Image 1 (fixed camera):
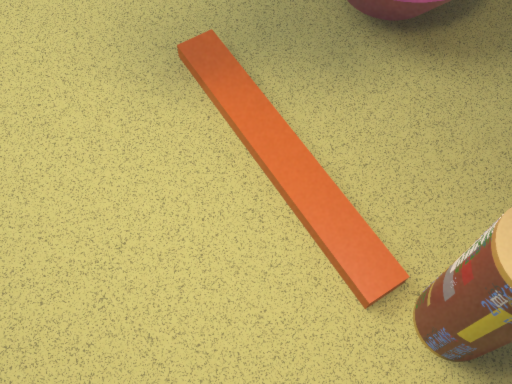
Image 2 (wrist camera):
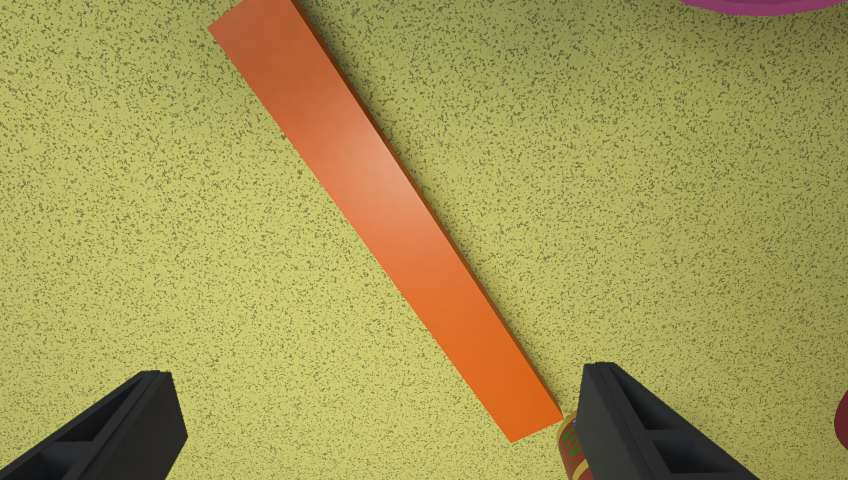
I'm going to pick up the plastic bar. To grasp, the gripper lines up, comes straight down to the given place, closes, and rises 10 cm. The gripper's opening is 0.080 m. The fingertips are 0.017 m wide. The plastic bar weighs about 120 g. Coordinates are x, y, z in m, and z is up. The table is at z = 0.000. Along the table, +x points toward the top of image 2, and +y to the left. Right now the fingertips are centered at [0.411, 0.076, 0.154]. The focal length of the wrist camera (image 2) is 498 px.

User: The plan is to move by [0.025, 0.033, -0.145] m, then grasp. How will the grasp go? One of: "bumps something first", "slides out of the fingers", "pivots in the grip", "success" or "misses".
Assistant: pivots in the grip
